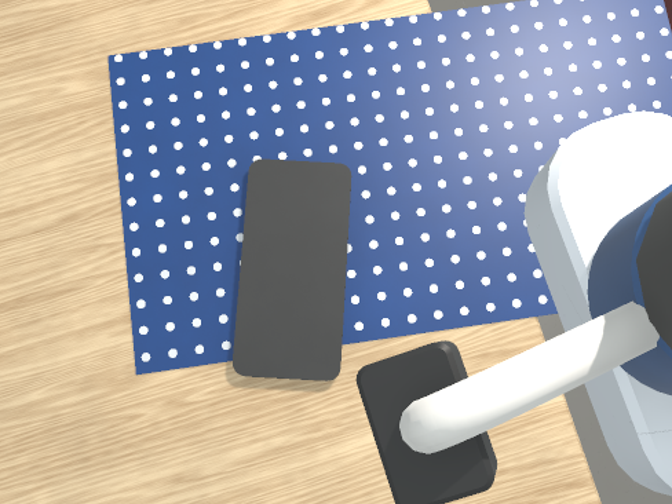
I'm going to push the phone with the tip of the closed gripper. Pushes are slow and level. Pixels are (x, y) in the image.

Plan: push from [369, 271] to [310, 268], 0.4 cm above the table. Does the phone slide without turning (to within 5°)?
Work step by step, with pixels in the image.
In the image, it goes mostly left.
The center of mass is at [293, 267].
The push's line passes through the center of mass.
Pushing left, through the center of mass, slides it with almost no turn.
Answer: Yes
